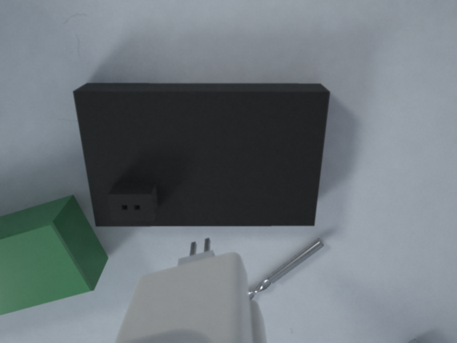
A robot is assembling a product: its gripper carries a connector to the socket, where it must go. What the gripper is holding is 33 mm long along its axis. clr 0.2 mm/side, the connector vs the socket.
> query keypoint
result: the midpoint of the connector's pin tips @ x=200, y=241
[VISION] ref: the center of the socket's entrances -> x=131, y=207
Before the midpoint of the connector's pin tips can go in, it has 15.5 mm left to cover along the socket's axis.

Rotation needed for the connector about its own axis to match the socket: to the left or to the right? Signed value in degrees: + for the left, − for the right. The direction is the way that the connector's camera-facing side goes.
-18

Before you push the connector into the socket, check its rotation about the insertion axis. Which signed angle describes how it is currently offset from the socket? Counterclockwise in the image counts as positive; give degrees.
+18°

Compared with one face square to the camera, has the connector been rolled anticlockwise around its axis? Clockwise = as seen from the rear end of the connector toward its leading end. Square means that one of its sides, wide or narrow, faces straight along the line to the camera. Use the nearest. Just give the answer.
Yes

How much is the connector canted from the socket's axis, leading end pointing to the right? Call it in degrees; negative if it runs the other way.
0

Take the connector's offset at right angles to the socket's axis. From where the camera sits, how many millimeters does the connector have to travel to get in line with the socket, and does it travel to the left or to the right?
20 mm, to the left

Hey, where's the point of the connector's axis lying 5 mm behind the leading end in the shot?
x=199, y=254

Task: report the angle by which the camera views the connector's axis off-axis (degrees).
35

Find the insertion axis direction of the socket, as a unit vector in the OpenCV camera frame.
[-0.01, -0.41, 0.91]

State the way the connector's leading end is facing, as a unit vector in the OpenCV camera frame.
[-0.01, -0.41, 0.91]

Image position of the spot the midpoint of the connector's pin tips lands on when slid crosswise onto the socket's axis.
x=116, y=239

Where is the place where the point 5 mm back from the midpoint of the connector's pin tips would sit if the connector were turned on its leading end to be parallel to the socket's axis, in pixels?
x=199, y=254

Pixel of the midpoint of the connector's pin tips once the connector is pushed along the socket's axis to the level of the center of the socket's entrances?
x=204, y=209
